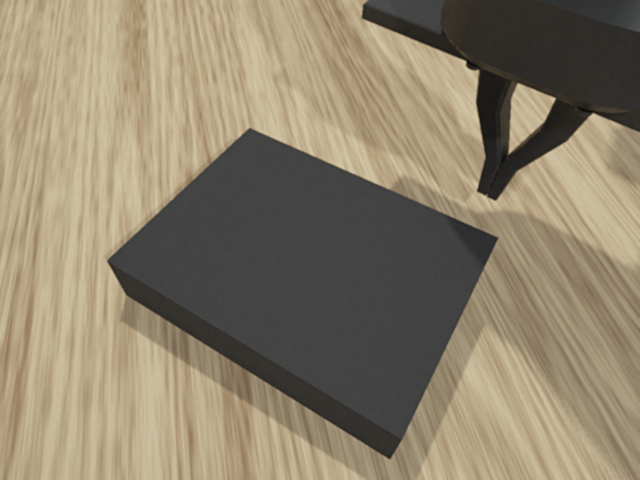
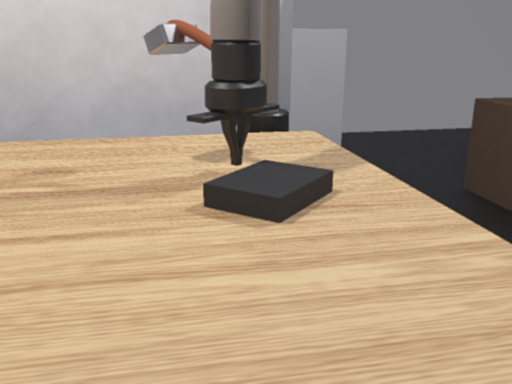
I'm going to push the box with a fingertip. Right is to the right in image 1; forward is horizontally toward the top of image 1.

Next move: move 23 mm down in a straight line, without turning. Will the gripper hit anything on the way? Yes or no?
Yes
